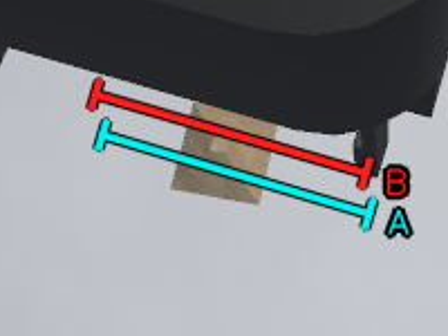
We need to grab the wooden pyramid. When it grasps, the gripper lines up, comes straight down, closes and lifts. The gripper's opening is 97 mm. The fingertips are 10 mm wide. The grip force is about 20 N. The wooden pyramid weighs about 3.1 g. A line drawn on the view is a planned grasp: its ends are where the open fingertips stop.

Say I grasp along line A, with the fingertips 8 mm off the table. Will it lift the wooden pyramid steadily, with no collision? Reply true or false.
false
